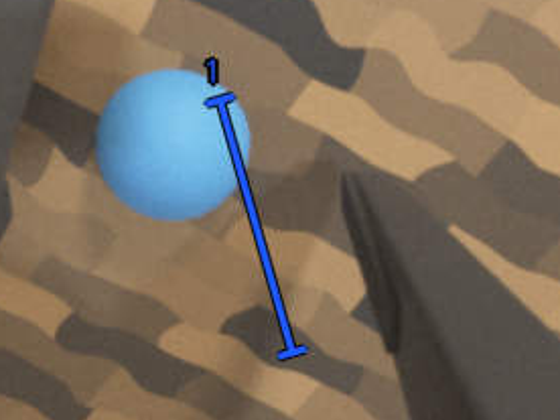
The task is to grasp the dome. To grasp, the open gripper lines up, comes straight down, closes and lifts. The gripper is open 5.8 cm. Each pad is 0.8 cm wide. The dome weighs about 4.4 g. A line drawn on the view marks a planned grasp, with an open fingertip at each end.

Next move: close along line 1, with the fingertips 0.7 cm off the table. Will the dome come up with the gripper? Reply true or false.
false
